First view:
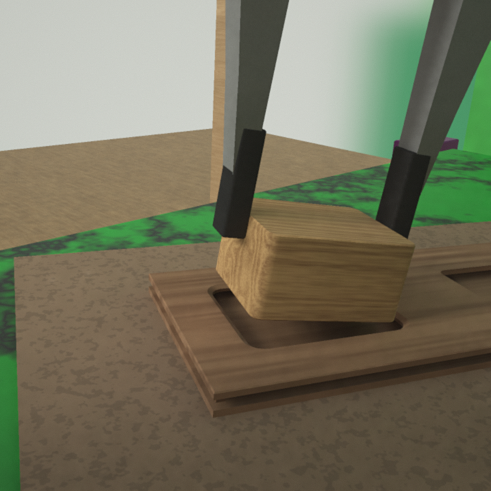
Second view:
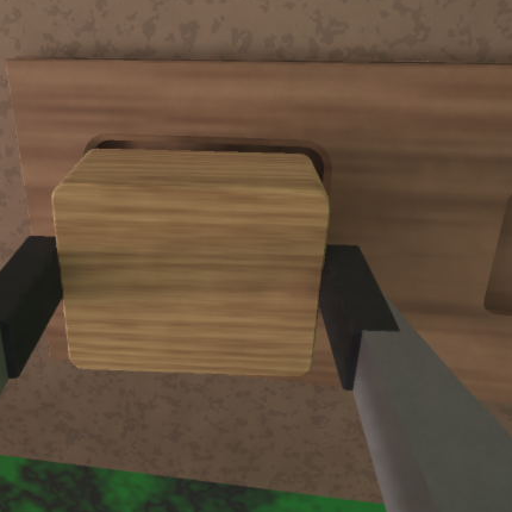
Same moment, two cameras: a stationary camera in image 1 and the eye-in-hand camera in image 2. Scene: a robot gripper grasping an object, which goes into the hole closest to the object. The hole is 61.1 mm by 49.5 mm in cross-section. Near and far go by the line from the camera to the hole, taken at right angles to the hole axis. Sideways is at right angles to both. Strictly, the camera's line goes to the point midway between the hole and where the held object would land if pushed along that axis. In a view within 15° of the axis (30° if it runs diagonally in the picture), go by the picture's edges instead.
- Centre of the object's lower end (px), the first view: [301, 294]
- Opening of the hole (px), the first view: [304, 305]
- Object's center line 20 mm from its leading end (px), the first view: [313, 245]
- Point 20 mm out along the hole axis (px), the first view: [309, 256]
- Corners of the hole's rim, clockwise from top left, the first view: [208, 287], [342, 273], [409, 325], [253, 347]
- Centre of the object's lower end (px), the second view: [197, 236]
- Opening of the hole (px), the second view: [204, 235]
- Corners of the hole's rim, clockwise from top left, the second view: [88, 140], [325, 148], [310, 323], [104, 306]
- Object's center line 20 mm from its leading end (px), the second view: [192, 268]
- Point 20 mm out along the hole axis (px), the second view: [189, 265]
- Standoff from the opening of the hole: 4.2 mm
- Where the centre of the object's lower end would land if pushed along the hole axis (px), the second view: [200, 231]
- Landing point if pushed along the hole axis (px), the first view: [300, 304]
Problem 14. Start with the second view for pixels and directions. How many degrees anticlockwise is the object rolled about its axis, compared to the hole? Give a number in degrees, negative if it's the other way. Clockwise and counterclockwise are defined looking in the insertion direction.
-1.3
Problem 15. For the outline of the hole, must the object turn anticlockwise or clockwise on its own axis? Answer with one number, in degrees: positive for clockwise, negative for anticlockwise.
-1.3
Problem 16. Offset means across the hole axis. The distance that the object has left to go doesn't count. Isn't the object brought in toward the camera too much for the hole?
Yes
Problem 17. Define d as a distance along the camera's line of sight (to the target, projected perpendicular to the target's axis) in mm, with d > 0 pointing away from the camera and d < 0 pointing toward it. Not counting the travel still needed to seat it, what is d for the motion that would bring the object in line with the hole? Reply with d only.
0.7
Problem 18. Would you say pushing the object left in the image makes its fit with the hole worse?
Yes
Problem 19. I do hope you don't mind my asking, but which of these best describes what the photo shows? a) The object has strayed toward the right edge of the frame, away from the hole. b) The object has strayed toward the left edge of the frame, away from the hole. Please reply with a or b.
b
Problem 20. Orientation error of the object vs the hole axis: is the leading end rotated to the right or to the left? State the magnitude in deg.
Left, 7.4°
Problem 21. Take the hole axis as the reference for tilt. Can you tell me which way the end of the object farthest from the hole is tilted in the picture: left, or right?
Right
